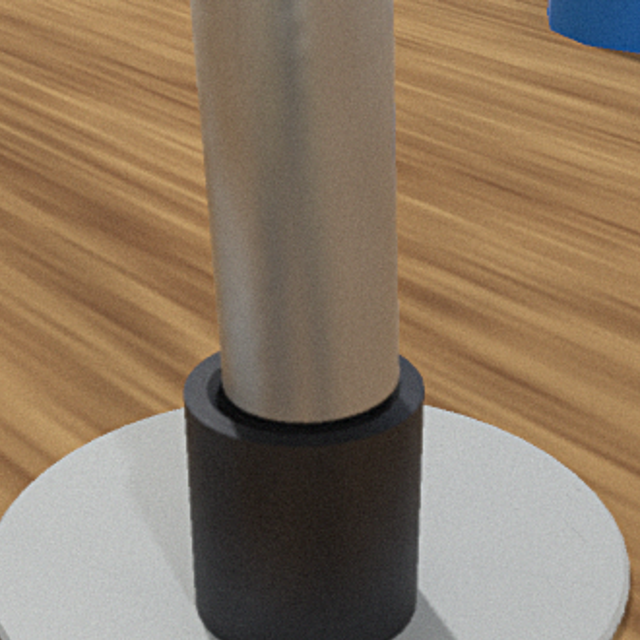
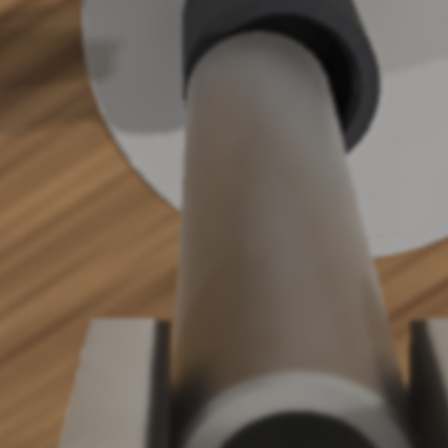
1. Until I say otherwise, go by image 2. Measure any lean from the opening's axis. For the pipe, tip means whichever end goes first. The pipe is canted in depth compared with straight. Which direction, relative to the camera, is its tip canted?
Away from the camera
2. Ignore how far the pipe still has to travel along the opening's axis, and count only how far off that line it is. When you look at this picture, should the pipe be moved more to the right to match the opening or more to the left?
right
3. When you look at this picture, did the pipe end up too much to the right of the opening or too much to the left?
left
